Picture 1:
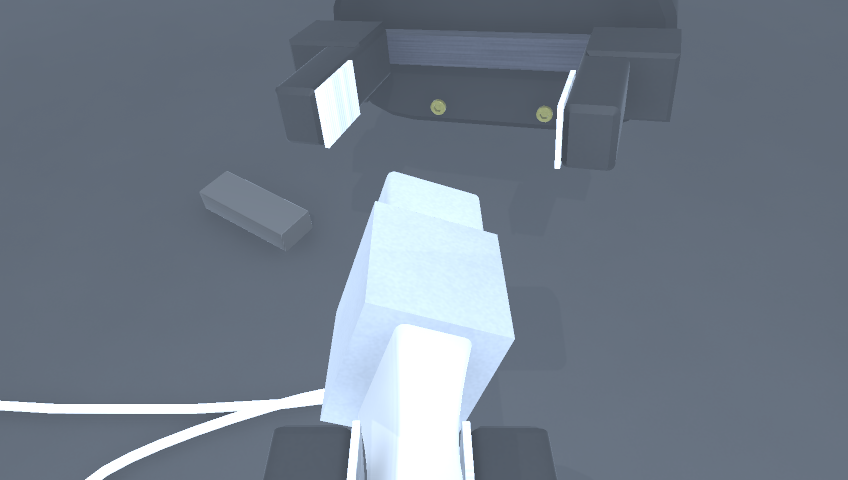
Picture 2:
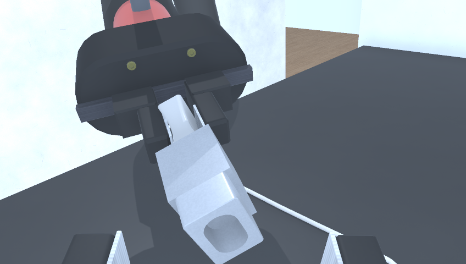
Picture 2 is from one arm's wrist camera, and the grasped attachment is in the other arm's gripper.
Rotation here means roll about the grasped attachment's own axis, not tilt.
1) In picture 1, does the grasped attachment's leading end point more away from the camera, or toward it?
Away

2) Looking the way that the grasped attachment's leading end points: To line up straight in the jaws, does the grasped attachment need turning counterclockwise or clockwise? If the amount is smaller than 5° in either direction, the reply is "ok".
Counterclockwise
